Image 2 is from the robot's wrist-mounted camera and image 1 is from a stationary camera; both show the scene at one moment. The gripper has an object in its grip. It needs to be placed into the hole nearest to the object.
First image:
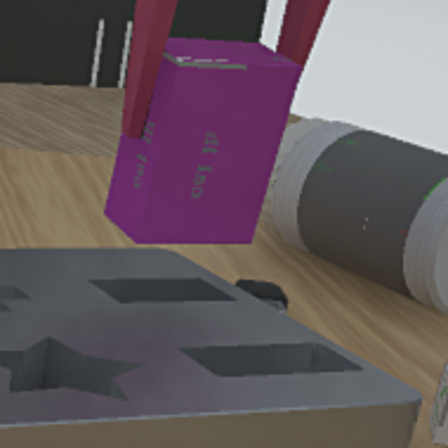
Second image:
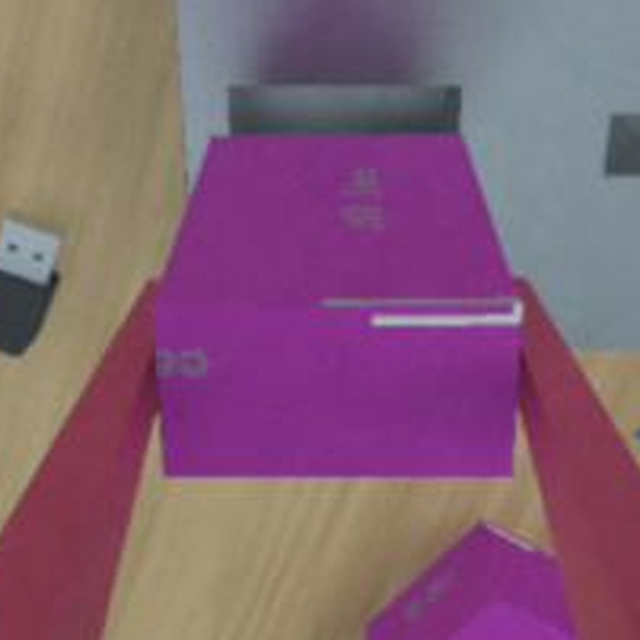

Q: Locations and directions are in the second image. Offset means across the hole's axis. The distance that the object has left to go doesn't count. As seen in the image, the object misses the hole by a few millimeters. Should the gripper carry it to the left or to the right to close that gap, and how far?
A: To the right, 1.2 mm
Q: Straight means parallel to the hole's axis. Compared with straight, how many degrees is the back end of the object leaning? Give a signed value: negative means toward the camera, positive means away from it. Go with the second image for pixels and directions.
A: -8°
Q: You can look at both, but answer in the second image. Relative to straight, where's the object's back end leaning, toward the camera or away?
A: It's leaning toward the camera.
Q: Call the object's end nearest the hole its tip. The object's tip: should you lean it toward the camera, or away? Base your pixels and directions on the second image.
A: toward
